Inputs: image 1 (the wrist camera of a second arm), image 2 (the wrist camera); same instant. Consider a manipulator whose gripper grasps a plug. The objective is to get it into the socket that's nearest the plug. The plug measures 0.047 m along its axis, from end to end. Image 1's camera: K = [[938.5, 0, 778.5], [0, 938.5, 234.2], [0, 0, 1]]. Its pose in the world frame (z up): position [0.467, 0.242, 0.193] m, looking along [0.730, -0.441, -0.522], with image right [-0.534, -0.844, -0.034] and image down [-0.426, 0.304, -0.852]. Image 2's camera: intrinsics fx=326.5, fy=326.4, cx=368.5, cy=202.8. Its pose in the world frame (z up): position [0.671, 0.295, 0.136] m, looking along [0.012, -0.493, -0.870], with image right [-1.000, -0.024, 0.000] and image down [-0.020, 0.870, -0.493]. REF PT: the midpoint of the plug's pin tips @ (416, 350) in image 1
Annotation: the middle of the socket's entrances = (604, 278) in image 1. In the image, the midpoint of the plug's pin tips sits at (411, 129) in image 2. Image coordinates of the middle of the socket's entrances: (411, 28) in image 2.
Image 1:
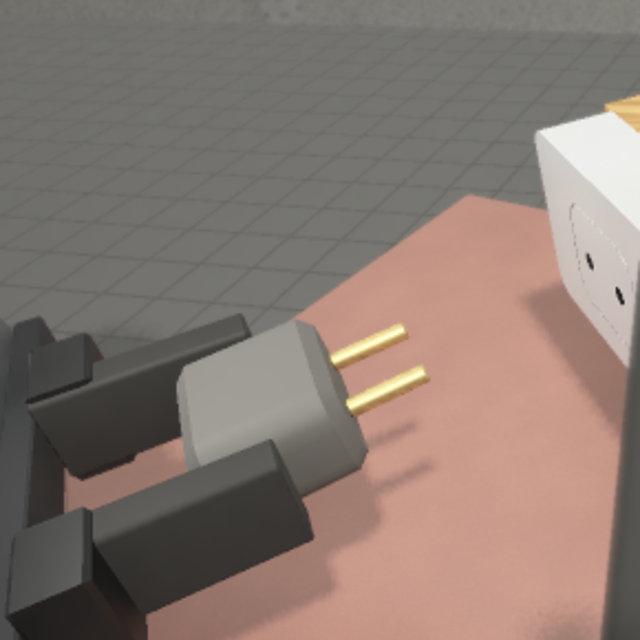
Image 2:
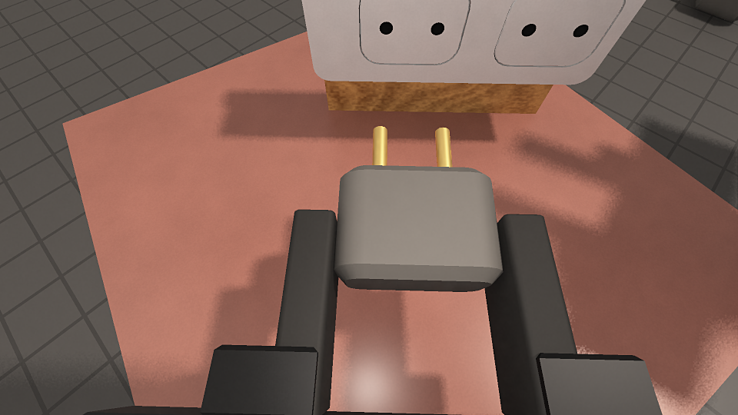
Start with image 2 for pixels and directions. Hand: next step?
Swing the plug's rear end 7° nearer to the camera, pivoting on its tip. Move the plug 2 mm to the right and 3 mm nearer to the camera. Then slide it straight in.

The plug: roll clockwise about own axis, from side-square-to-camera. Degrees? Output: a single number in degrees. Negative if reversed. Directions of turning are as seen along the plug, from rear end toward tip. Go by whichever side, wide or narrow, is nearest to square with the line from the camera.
8
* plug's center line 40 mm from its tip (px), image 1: (235, 433)
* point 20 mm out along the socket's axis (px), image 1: (527, 305)
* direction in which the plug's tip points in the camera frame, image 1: [0.84, -0.41, 0.37]
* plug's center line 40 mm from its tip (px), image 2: (414, 258)
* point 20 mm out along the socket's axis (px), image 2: (414, 64)
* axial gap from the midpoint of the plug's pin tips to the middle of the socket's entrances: 47 mm
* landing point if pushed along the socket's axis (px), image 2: (406, 35)
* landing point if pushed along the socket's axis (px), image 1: (603, 284)

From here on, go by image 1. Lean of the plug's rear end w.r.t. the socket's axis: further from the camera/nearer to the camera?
further

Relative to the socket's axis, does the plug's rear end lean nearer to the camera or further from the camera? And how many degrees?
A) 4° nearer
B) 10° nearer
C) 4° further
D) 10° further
C
